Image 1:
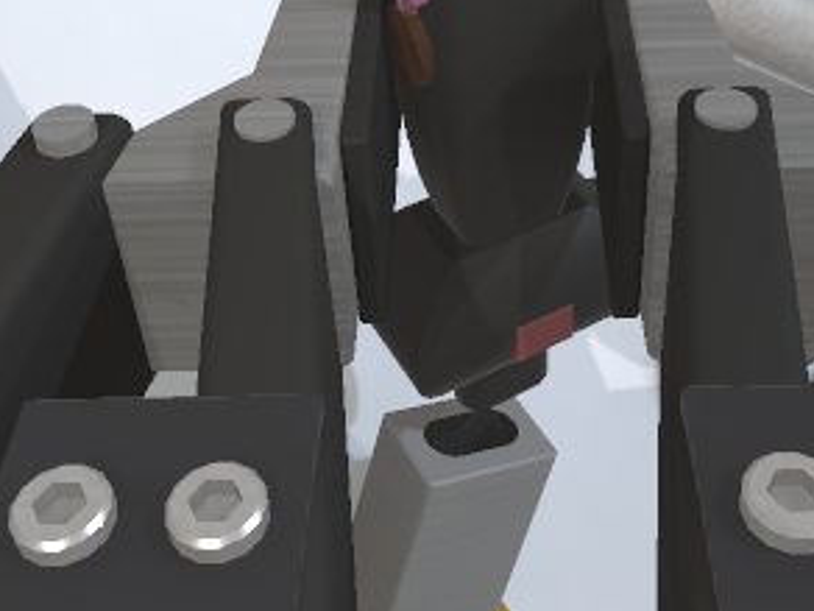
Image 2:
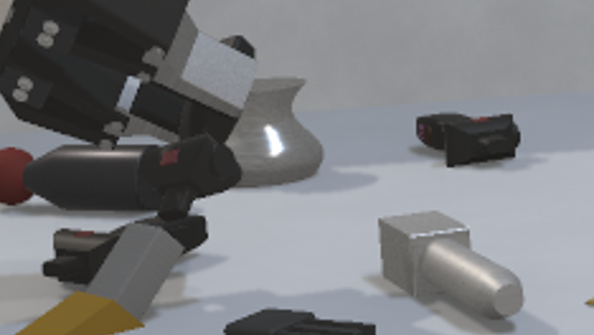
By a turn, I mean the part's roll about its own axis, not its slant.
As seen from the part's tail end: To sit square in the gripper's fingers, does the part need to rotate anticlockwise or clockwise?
Clockwise
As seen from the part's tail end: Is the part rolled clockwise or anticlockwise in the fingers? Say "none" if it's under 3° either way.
Anticlockwise
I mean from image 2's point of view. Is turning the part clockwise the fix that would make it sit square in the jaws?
No
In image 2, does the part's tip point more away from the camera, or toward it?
Toward
